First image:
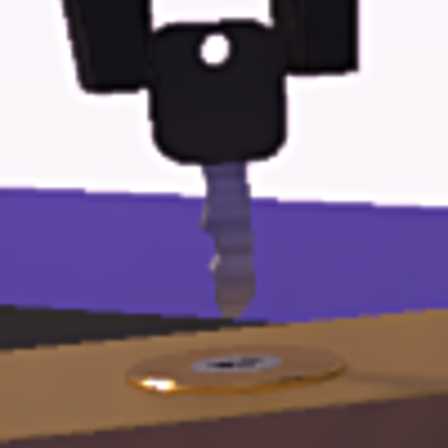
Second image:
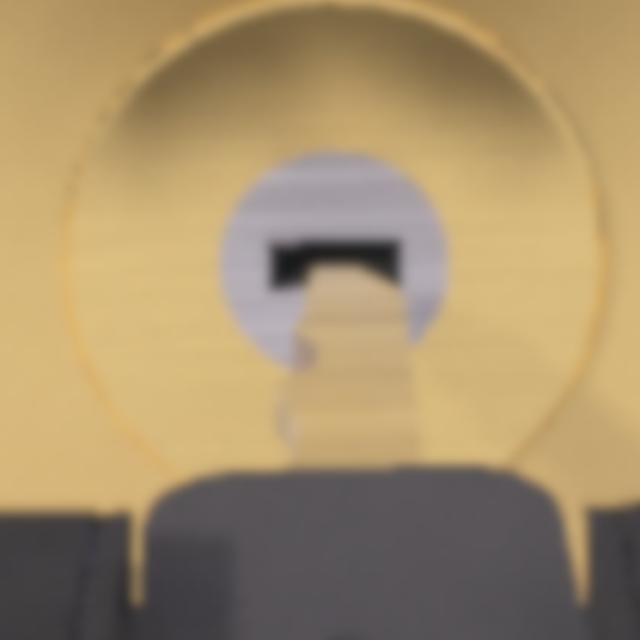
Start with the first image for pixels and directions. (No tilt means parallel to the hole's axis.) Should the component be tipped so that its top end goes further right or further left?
left
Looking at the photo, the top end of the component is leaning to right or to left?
right
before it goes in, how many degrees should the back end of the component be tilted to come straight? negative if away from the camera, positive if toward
-2°
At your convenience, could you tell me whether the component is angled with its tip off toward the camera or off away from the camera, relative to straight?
Away
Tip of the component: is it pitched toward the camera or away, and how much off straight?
Away, 2°
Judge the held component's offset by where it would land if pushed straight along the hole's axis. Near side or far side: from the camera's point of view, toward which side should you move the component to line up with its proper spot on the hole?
Near side
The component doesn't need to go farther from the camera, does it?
No, it doesn't.
